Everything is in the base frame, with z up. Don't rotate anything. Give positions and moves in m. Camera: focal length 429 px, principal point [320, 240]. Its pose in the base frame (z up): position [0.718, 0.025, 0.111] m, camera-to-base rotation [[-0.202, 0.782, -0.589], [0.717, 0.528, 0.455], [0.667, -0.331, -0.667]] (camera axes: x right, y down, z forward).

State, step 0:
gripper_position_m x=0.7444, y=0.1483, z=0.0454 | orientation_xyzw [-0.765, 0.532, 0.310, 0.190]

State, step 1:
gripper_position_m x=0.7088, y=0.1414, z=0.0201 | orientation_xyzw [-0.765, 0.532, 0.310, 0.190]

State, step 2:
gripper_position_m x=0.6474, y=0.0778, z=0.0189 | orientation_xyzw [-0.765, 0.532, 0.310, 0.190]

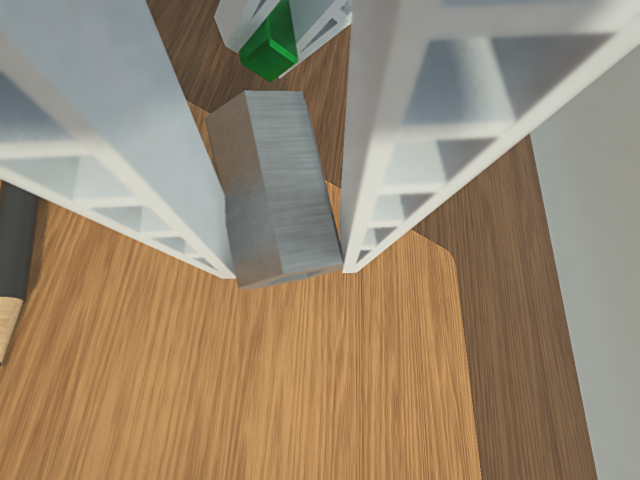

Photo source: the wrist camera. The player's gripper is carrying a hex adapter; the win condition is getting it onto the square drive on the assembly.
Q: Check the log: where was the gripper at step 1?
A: x=0.7088, y=0.1414, z=0.0201

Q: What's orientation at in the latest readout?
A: [-0.765, 0.532, 0.310, 0.190]
